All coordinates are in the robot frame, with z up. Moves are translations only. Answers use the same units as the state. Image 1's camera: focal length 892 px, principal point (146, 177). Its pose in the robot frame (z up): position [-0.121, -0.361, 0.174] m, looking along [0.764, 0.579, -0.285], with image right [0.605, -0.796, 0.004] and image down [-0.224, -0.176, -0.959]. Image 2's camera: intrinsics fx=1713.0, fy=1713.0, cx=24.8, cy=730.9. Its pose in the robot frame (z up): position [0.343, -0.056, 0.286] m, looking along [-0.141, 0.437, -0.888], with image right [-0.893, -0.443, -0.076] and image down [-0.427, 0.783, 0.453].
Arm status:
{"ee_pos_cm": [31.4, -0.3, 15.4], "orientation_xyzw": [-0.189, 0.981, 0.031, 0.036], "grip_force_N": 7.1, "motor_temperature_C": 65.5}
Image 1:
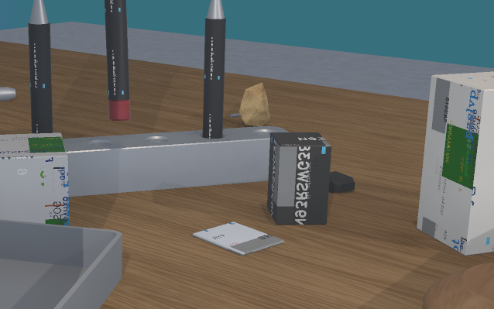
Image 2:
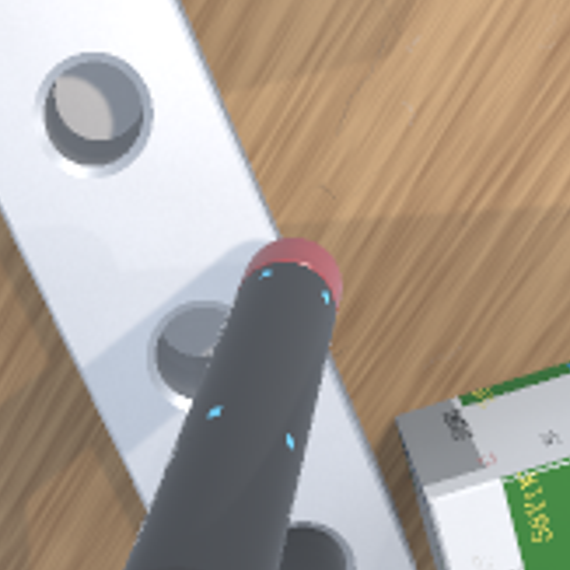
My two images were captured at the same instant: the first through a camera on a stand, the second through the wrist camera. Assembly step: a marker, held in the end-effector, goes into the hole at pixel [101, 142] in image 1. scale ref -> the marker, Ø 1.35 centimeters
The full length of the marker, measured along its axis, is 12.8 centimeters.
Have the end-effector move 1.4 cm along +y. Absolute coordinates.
[31.4, 1.1, 15.4]
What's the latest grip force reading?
7.1 N
